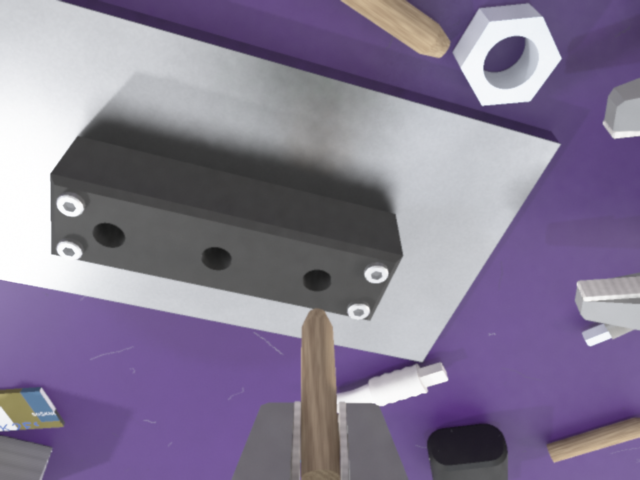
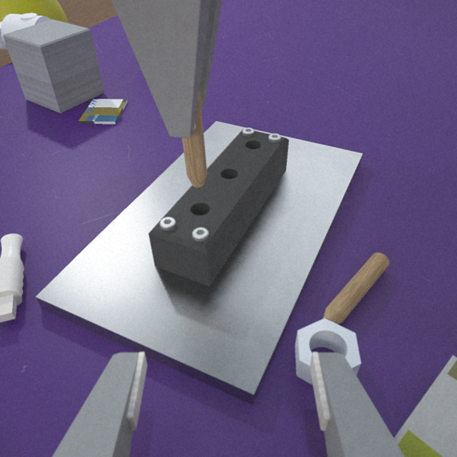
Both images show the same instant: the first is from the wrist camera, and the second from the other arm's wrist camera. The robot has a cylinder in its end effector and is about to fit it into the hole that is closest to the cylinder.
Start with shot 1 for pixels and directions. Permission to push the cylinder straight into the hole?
Yes. It's lined up and straight, so push it straight in.
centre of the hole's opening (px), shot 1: x=317, y=280
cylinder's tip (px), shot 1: x=316, y=314
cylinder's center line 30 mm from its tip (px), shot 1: x=319, y=426
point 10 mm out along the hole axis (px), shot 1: x=317, y=308
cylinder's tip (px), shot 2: x=198, y=183
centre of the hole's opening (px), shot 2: x=200, y=209
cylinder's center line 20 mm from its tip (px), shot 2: x=192, y=136
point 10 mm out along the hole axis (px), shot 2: x=198, y=188
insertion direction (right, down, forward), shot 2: [0.02, 0.74, 0.67]
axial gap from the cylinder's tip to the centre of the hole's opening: 12.1 mm
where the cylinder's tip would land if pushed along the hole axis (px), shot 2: x=200, y=209
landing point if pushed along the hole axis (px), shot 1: x=317, y=280
